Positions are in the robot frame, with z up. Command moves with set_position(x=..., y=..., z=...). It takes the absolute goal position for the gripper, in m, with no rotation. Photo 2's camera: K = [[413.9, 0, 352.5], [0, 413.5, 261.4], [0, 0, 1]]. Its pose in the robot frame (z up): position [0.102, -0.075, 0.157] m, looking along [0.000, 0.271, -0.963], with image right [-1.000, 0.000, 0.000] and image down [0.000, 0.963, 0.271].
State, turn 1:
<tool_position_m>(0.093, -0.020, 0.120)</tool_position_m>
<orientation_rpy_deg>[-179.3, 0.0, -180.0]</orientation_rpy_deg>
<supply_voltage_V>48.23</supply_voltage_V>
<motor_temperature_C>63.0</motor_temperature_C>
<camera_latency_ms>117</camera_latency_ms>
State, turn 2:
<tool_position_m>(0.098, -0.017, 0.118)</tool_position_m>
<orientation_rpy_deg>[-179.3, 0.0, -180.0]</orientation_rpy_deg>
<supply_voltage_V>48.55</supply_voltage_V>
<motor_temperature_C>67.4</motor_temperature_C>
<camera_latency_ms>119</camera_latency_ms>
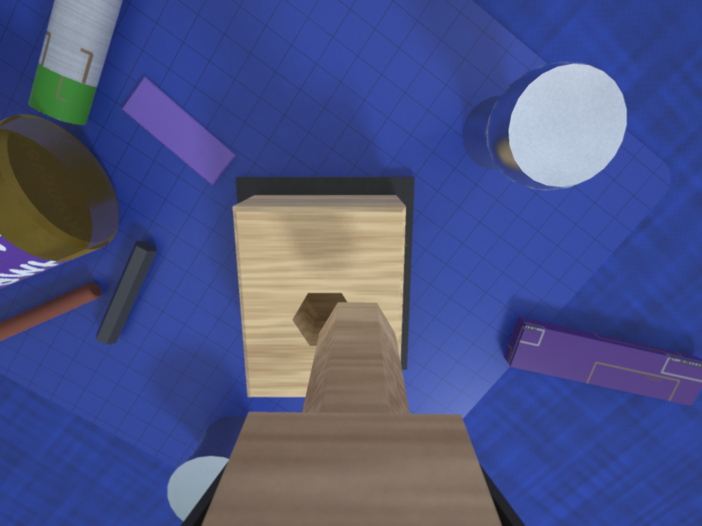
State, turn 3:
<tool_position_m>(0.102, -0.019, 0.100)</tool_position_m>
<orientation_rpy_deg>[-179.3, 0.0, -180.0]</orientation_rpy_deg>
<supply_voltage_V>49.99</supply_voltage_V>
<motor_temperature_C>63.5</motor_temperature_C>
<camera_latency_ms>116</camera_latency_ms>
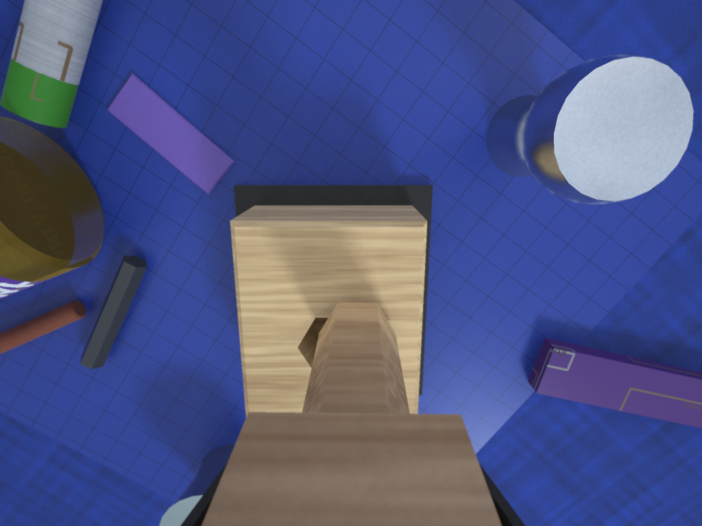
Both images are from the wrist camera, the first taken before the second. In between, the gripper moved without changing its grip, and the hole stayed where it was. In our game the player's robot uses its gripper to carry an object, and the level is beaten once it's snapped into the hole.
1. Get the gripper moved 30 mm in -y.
set_position(x=0.102, y=-0.049, z=0.100)
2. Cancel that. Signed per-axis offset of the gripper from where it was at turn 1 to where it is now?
(0.009, 0.001, -0.020)
